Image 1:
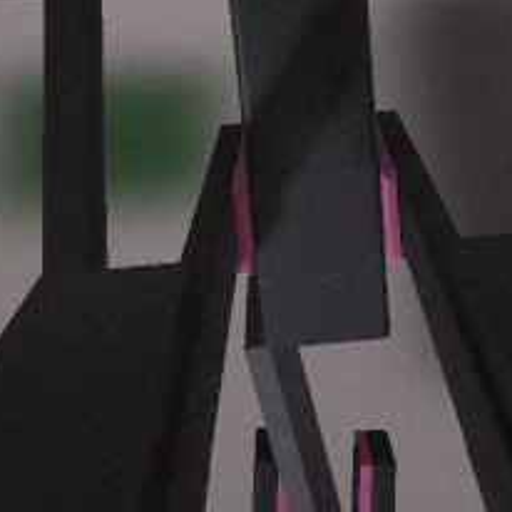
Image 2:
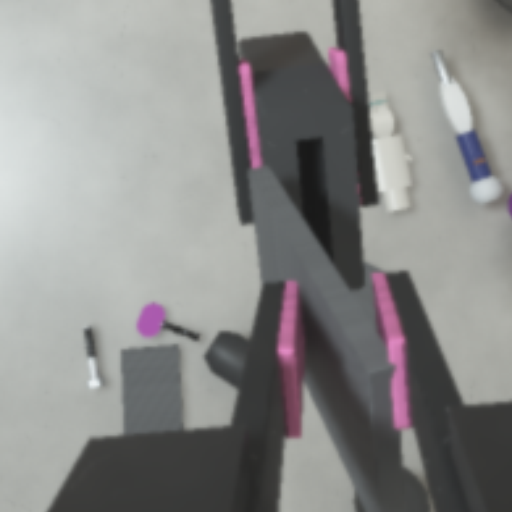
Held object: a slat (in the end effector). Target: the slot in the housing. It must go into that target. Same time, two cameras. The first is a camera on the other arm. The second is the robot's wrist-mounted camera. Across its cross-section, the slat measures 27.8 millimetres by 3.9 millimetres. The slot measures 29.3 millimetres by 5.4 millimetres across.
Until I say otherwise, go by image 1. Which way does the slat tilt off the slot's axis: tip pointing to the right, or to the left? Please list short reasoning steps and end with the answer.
Tip at (257, 288)
30 mm back along its center line: (297, 433)
If it were straight, that would be at (273, 438)
The difference has a component of 24.2 px to the right
At about 5.69 px/mm, that's 24.2 / 5.69 = 4.3 mm
Its back end leans asin(4.3 / 30) = 8° that way, so its tip points to the left
Final answer: Left
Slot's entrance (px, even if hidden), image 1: (320, 257)
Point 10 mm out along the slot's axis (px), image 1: (325, 310)
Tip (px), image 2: (264, 231)
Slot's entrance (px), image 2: (315, 205)
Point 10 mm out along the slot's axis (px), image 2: (323, 228)
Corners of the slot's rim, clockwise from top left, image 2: (295, 140), (323, 136), (334, 267), (308, 271)
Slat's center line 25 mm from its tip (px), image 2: (301, 297)
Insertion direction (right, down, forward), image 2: [-0.17, -0.33, 0.93]
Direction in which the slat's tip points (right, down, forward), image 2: [-0.30, -0.32, 0.90]
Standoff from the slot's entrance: 5.6 mm
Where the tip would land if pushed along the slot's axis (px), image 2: (261, 218)
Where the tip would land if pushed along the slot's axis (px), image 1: (254, 259)
